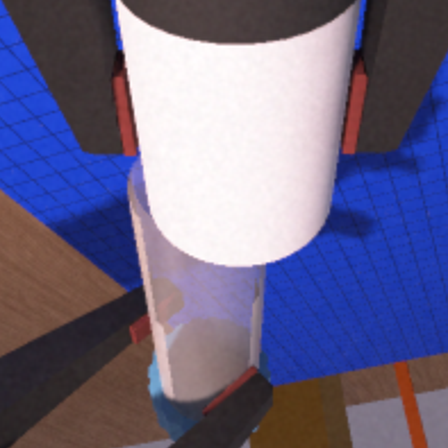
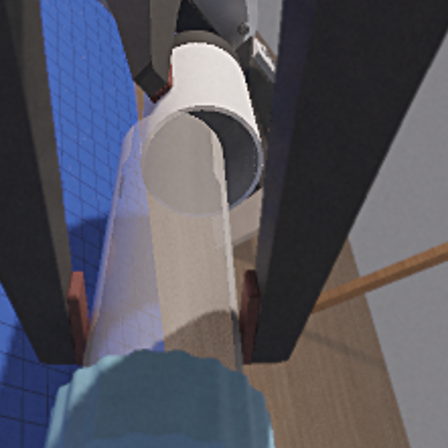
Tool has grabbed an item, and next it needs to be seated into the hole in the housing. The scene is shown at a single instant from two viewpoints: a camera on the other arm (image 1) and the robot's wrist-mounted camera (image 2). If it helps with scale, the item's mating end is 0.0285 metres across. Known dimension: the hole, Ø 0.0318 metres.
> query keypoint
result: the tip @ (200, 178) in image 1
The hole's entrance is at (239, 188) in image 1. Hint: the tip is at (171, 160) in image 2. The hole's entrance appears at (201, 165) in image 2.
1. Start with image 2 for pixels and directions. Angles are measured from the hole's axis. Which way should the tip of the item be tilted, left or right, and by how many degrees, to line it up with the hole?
Left, 1.5 degrees

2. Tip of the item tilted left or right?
Right

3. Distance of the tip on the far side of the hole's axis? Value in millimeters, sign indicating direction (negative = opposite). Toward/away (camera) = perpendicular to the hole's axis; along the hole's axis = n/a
-3.3

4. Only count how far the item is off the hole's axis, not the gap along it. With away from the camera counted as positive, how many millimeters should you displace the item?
3.3 mm

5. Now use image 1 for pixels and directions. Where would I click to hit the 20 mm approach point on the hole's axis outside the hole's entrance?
(240, 249)

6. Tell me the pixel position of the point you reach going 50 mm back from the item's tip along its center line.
(206, 305)

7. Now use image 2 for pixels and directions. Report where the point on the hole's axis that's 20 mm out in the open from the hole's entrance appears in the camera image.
(205, 203)

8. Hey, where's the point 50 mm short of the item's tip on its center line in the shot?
(166, 274)

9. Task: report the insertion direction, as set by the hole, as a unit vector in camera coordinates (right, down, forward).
[0.00, -0.69, 0.72]

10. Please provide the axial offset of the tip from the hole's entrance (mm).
2.2 mm

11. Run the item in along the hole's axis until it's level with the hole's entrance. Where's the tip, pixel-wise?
(170, 156)

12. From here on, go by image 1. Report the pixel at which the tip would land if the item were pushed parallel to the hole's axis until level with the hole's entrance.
(199, 170)

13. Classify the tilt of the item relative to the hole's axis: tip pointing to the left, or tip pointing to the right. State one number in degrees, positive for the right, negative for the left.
0.9
